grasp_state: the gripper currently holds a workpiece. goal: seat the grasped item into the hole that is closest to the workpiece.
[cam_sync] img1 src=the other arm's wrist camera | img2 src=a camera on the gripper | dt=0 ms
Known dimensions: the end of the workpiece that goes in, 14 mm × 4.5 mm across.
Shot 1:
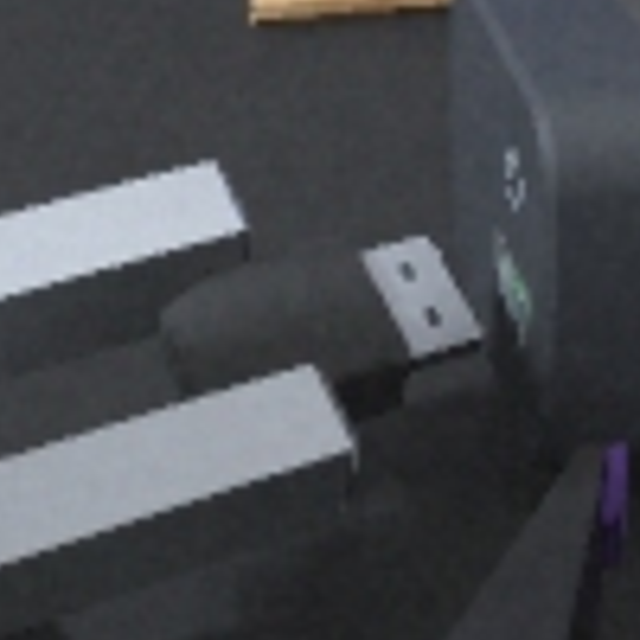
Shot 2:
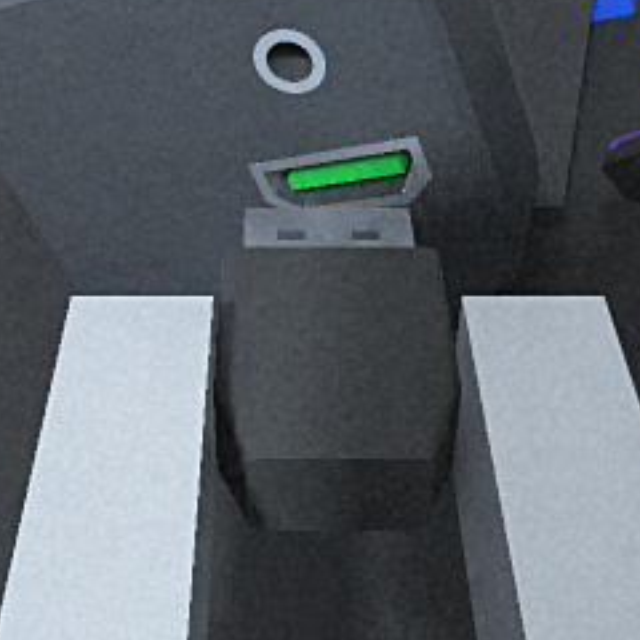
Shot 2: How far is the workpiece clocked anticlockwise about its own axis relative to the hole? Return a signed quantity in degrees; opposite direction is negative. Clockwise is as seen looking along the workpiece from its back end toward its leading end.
-22

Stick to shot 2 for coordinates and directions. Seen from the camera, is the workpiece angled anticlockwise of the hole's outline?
No

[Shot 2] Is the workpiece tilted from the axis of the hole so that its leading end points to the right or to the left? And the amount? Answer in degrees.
Left, 13 deg

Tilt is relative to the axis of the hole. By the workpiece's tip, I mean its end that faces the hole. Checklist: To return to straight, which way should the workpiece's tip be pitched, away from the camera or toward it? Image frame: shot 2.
The tip should be pitched 10° toward the camera.

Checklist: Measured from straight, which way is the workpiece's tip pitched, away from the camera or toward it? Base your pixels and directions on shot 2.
The tip is pitched 10° away from the camera.

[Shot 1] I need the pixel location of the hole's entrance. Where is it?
[512, 290]

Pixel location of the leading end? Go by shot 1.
[453, 296]

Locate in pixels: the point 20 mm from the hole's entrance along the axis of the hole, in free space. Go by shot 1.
[324, 312]

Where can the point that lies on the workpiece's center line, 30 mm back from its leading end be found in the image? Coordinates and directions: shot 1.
[182, 377]

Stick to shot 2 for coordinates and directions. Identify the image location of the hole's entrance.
[342, 181]

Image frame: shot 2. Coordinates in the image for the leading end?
[326, 226]

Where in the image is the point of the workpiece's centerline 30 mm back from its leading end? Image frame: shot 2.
[338, 492]

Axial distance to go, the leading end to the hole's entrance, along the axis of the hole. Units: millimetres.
6.4 mm

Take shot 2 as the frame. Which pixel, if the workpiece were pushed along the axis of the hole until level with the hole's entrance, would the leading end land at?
[342, 181]

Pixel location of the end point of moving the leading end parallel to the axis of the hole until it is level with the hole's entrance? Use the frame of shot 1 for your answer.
[512, 290]

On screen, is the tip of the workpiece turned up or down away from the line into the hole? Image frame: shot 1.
up

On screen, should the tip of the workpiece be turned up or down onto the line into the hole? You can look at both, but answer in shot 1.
down

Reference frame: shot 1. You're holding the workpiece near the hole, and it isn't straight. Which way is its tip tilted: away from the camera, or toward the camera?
away

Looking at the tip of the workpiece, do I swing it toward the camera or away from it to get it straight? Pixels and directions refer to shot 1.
Toward
